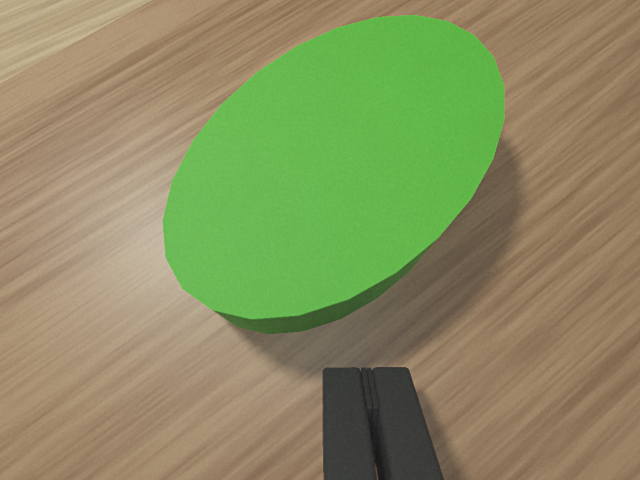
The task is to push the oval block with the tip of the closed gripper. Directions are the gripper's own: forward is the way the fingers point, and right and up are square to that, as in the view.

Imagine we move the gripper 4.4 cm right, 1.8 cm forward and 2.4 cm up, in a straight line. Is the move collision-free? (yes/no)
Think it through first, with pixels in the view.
Path of the gripper's tip: (364, 395) to (497, 297)
Height above the table: 1.2 cm to 1.2 cm
Nothing is in the way.
Answer: yes

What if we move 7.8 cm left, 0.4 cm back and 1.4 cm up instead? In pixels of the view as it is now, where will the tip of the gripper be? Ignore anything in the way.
(92, 368)
